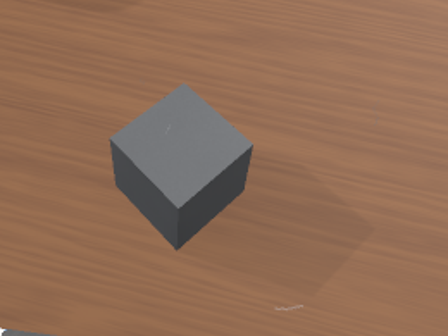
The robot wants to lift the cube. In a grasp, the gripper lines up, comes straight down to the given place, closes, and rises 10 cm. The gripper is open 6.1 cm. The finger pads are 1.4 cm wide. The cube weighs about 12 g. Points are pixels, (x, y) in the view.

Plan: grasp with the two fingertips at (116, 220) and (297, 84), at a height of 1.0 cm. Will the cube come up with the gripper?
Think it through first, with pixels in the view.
Way in: clear.
The fingers overlap it by 1.4 cm from their tips.
Width at the pads: 2.3 cm
Once gripped, the pads press on it head-on.
Weight: about 12 g
Center of mass: (180, 166), 0.1 cm horizontally from the middle of where it's gripped
The pads can hold that.
Answer: Yes.
